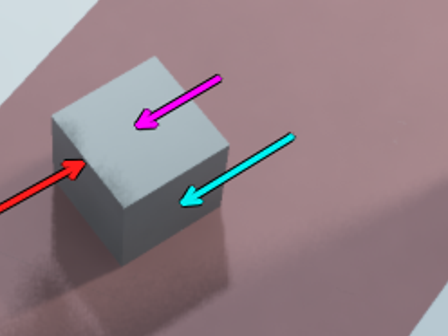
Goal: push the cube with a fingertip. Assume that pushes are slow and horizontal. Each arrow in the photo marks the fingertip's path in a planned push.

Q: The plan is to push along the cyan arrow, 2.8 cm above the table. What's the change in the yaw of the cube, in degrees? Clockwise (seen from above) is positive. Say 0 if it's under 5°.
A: 43
